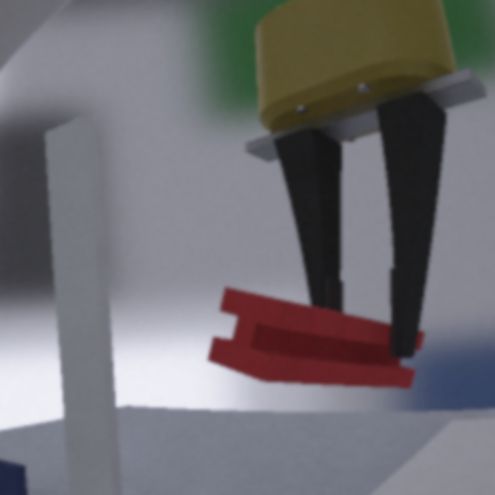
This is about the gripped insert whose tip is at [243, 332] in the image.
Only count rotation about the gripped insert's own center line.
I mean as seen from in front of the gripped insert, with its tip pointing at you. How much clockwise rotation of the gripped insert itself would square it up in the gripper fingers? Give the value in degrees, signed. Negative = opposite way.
-15.2
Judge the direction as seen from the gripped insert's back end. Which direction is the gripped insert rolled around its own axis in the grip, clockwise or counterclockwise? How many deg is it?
Counterclockwise, 15.2 degrees
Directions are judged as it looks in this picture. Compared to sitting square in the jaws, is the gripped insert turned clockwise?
Yes
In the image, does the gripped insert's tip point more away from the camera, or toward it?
Toward
